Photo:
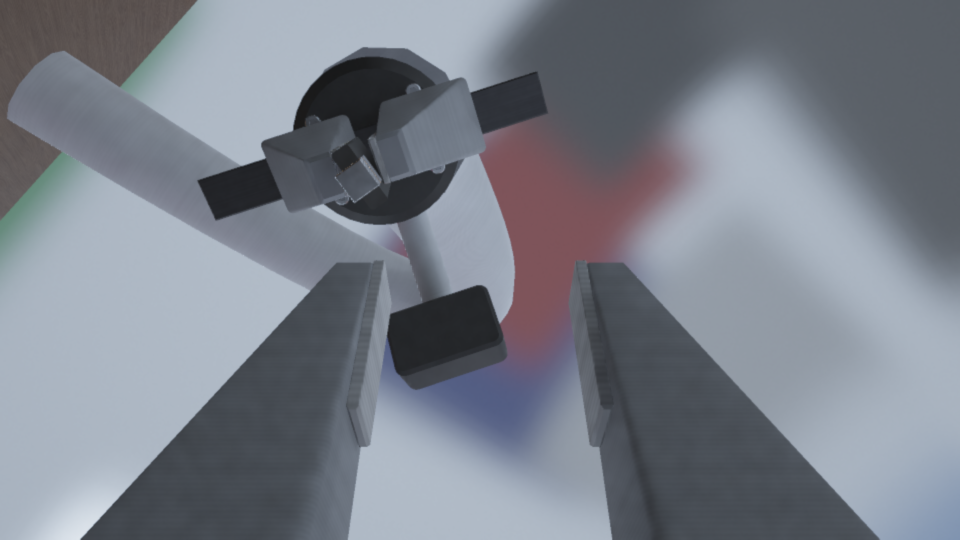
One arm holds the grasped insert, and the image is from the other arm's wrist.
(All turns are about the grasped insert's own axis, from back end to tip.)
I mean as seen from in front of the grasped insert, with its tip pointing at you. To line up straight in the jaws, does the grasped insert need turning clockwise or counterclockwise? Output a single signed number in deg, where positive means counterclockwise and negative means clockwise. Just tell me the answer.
-17.0
